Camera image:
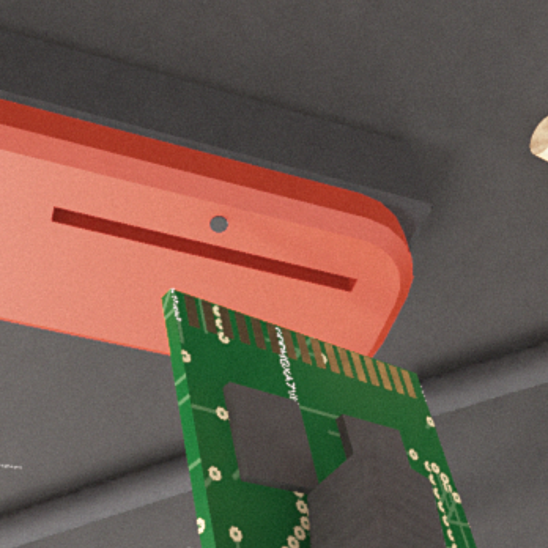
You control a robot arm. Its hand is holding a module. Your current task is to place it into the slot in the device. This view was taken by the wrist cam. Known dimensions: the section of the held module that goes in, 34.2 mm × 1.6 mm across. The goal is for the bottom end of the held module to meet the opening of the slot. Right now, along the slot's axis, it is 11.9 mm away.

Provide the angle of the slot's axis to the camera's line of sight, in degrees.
34.0
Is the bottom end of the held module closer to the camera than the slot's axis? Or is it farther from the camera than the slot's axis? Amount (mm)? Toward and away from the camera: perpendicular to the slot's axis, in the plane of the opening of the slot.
3.5 mm farther
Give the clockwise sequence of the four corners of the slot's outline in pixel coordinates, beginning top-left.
(53, 206), (357, 279), (351, 292), (50, 221)
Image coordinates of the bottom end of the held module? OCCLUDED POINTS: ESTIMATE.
(301, 337)
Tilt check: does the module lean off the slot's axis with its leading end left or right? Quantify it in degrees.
7.3° left
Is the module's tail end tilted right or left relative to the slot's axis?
right
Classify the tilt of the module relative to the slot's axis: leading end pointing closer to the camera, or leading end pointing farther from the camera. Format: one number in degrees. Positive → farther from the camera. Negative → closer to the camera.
-15.8
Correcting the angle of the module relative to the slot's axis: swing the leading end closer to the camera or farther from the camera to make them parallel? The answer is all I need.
farther
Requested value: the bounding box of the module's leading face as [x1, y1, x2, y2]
[160, 286, 415, 379]
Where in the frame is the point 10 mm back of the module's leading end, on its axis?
(323, 421)
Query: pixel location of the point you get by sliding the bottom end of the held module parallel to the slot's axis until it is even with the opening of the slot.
(292, 270)
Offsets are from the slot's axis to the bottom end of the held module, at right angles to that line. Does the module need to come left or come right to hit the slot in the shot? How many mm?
Left, 9.1 mm
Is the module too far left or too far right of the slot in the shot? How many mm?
Right, 9.1 mm
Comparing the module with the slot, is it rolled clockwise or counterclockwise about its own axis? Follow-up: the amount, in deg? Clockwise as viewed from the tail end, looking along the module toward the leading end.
20.1° clockwise
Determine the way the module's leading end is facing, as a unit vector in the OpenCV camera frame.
[-0.18, -0.80, 0.57]
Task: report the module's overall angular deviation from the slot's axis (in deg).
17.4
